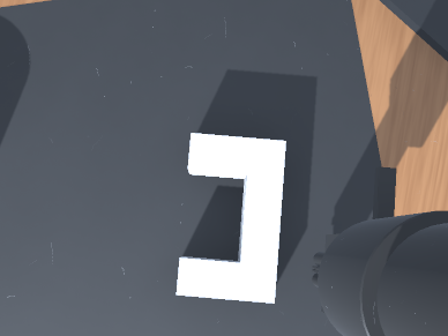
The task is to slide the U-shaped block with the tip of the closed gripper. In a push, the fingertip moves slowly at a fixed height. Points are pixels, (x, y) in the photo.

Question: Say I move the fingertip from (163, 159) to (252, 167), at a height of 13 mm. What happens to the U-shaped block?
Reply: It slides, and turns clockwise by about 35° (seen from above).
